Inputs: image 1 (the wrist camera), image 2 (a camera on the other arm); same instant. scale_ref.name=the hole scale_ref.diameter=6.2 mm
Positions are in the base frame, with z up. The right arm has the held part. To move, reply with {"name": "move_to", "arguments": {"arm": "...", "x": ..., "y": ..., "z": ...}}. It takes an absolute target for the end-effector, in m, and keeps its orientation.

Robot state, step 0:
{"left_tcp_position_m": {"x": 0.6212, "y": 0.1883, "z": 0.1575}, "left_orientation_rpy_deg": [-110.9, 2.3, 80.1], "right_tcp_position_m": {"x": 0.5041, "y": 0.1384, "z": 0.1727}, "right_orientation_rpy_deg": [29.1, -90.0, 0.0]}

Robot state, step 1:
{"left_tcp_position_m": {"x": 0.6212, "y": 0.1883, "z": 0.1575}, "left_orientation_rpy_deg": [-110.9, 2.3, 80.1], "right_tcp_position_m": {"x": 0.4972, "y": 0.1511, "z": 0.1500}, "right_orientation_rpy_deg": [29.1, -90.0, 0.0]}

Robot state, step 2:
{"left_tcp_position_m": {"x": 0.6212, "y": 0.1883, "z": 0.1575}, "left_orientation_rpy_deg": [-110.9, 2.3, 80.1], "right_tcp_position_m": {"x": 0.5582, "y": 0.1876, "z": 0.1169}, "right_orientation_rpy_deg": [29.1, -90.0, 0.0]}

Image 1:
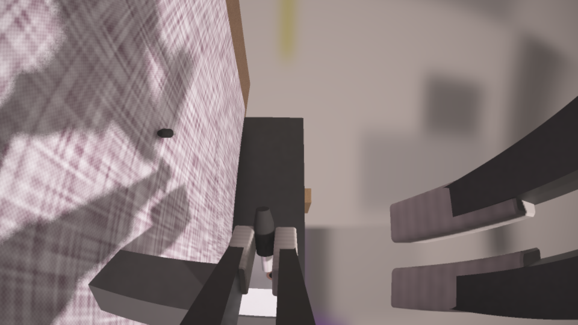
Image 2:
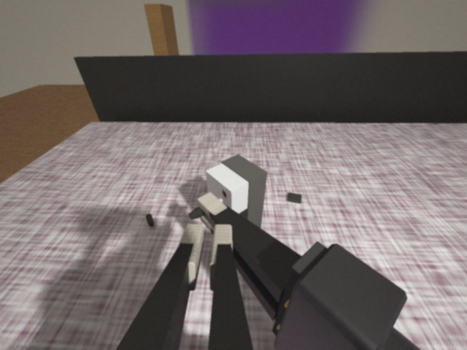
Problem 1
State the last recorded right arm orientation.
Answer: [29.1, -90.0, 0.0]

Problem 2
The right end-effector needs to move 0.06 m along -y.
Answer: {"name": "move_to", "arguments": {"arm": "right", "x": 0.5582, "y": 0.1276, "z": 0.1169}}
